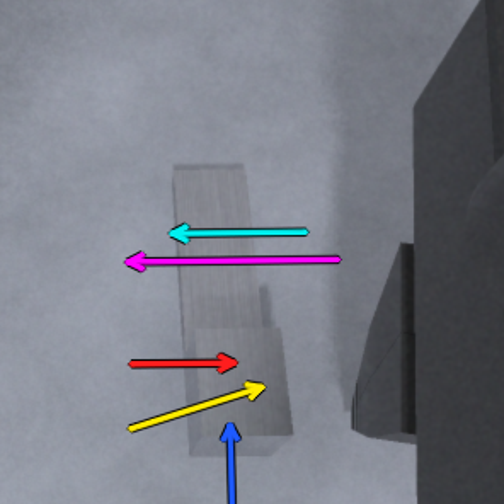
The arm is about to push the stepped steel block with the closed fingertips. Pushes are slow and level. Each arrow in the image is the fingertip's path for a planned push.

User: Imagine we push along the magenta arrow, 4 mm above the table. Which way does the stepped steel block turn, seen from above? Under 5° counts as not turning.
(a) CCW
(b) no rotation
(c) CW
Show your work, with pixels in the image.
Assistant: The push goes from (338, 259) to (128, 262).
In the image, it goes mostly left.
The center of mass is at (226, 343). Projected to the push's height, it's at (223, 351).
The push's line passes above the center of mass.
Pushing left, above the center of mass, turns it counterclockwise.
Answer: a
